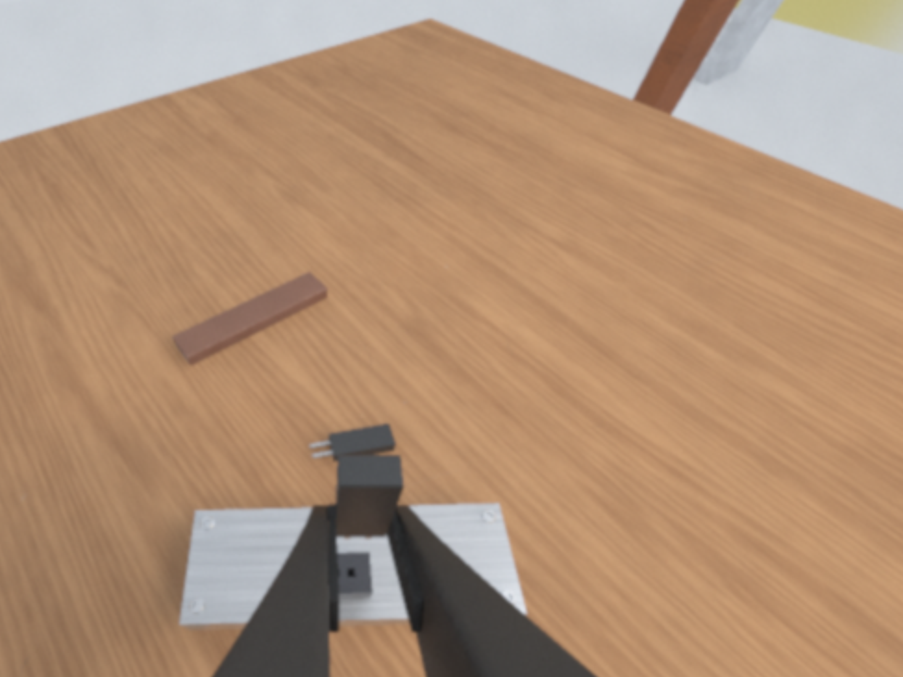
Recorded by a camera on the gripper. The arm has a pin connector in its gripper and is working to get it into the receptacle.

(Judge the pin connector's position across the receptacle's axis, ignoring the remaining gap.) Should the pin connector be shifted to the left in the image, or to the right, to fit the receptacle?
It should be shifted to the left.

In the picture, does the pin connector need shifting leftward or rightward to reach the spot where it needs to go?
It needs shifting leftward.

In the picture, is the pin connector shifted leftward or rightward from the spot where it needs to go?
It's shifted rightward.

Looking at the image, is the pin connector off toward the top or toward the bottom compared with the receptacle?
It's off toward the bottom of the image.
